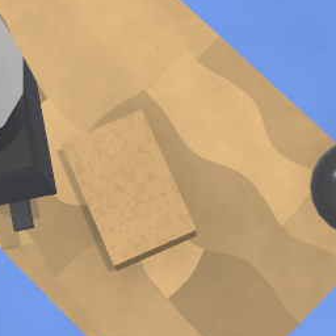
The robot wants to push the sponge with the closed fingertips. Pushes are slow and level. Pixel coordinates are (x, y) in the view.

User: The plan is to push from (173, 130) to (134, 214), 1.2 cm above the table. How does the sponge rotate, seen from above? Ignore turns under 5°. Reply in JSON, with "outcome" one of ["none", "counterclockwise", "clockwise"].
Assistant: {"outcome": "clockwise"}
